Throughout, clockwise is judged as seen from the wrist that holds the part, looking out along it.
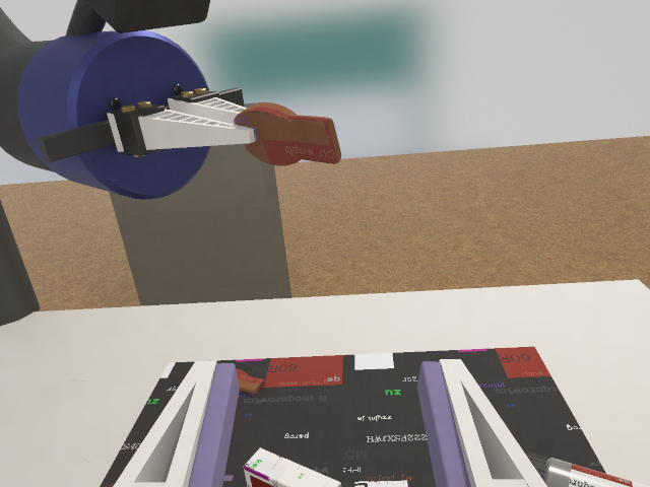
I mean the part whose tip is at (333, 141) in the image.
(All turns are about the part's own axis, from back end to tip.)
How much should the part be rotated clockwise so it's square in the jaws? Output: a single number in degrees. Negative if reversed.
-14

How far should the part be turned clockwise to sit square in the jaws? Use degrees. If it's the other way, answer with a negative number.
-14
